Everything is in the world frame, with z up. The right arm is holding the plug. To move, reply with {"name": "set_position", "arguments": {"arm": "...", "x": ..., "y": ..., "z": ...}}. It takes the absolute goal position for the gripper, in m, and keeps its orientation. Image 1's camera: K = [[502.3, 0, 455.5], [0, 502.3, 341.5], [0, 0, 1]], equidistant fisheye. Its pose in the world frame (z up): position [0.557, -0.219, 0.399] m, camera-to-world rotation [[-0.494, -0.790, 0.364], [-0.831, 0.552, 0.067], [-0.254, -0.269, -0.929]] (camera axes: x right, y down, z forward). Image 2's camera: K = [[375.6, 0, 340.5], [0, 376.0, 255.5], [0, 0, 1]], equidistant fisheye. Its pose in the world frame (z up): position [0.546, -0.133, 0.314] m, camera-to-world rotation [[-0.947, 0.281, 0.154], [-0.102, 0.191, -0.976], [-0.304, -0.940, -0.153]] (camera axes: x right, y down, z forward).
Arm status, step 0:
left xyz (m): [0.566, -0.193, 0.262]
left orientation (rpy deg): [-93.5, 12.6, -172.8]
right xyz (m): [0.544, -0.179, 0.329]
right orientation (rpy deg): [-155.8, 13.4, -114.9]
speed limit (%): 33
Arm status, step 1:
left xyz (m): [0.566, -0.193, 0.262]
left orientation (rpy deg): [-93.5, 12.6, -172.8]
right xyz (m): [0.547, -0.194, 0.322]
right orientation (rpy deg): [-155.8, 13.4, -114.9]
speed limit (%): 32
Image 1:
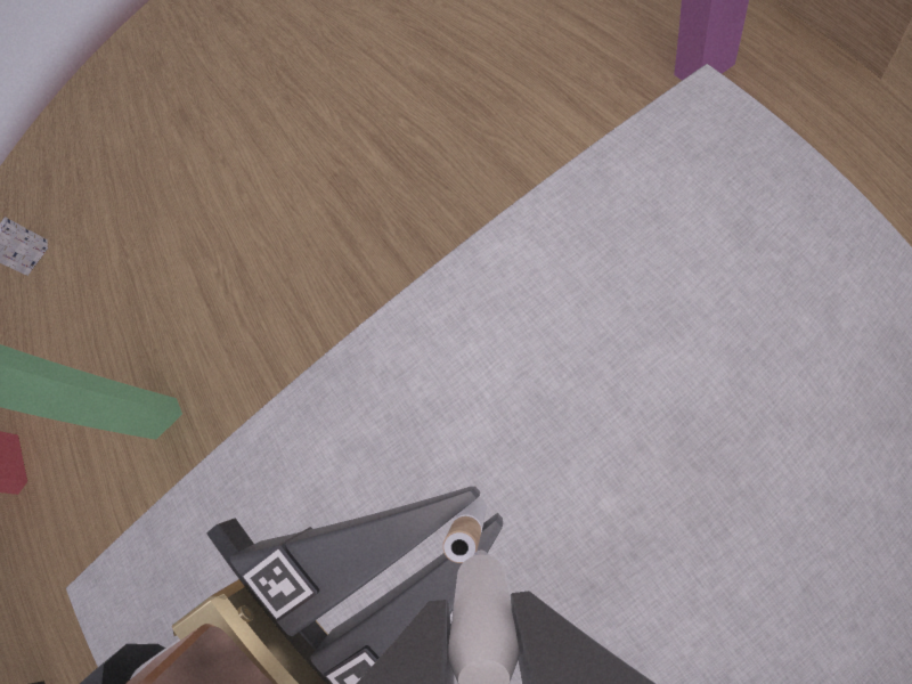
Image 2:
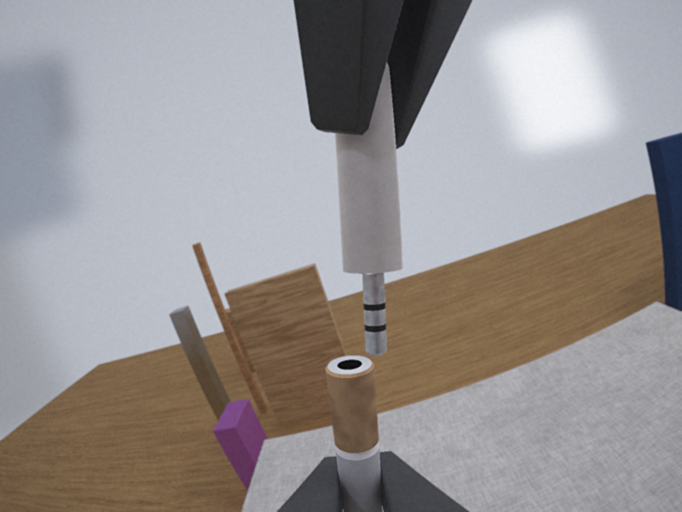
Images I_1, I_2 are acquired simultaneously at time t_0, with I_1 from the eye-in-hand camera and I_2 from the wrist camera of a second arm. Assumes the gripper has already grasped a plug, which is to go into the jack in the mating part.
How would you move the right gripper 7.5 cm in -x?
{"name": "set_position", "arguments": {"arm": "right", "x": 0.472, "y": -0.194, "z": 0.322}}
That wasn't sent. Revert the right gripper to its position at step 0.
{"name": "set_position", "arguments": {"arm": "right", "x": 0.544, "y": -0.179, "z": 0.329}}
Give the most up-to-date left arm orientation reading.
[-93.5, 12.6, -172.8]
